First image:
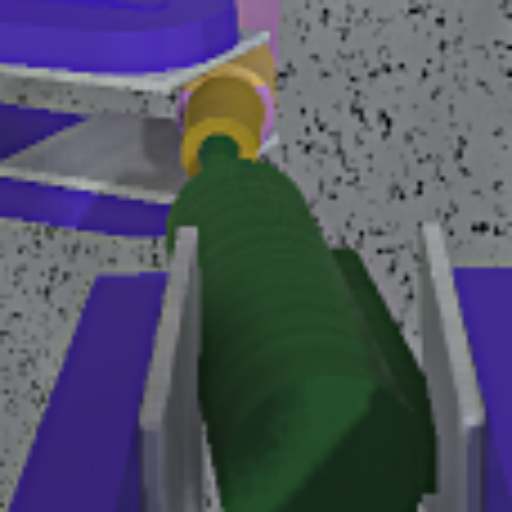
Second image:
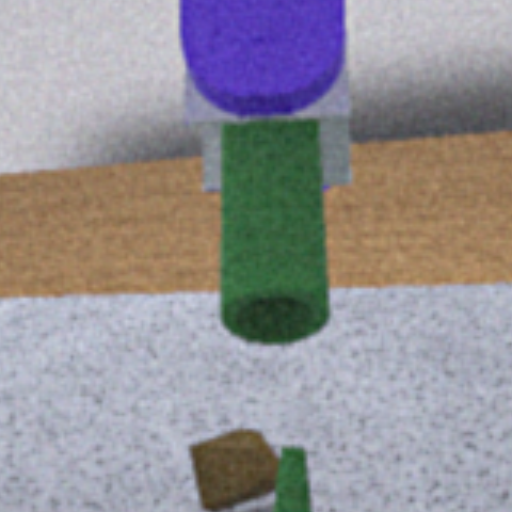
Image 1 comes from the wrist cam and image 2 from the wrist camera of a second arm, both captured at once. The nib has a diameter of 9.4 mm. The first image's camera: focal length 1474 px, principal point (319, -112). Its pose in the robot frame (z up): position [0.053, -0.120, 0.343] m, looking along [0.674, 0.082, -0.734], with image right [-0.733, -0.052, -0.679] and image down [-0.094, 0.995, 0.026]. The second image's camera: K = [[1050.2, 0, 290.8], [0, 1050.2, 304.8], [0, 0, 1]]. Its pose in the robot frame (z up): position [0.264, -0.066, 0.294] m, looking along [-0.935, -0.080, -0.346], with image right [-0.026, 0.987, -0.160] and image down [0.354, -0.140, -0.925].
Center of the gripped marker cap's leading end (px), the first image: (238, 229)
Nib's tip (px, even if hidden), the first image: (215, 184)
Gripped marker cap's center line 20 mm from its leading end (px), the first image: (270, 321)
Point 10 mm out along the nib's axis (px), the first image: (209, 224)
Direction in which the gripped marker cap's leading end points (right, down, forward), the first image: [-0.18, -0.14, 0.97]
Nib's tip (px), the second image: (293, 448)
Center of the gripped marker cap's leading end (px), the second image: (275, 318)
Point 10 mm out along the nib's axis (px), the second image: (294, 364)
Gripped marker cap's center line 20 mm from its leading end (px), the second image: (272, 188)
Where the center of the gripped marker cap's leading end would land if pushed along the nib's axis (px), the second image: (273, 456)
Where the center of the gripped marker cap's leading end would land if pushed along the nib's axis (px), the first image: (244, 160)
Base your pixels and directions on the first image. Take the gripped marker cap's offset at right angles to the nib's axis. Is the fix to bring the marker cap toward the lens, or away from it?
Away from the lens, 2.9 mm.
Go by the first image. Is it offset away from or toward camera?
Toward
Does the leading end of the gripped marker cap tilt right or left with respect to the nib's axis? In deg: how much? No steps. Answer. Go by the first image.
9° left
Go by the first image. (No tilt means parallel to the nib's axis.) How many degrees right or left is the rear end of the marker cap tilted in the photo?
9° right.
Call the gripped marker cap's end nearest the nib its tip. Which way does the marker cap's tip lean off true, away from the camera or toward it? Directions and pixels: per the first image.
Away
